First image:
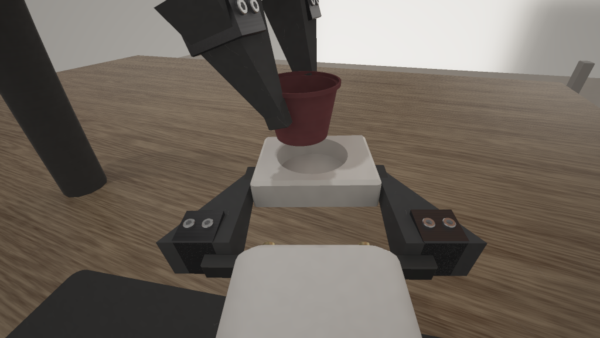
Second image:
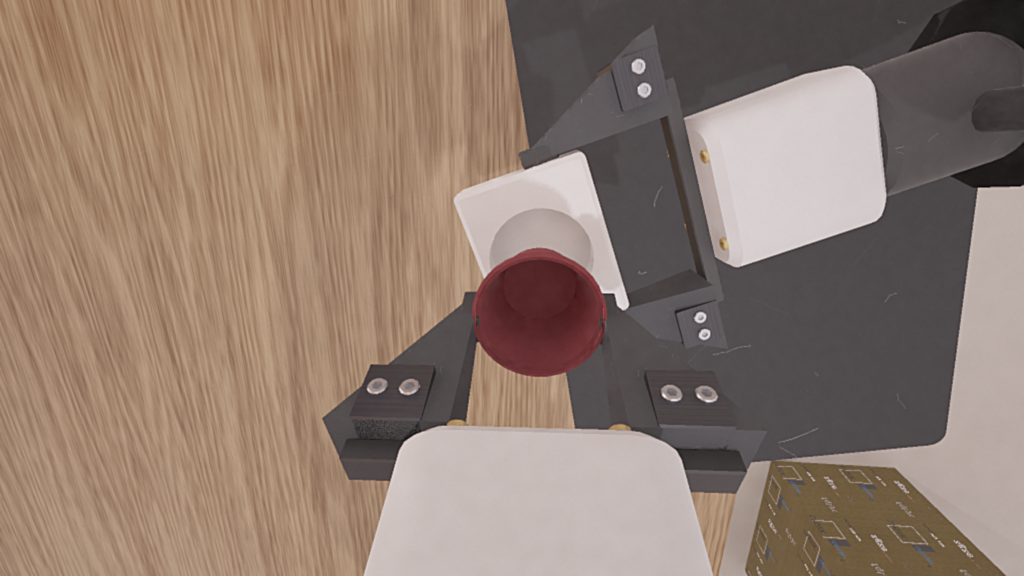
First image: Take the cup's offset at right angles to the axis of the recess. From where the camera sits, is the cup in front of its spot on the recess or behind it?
behind

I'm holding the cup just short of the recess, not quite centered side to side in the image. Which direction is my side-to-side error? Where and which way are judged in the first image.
Leftward.
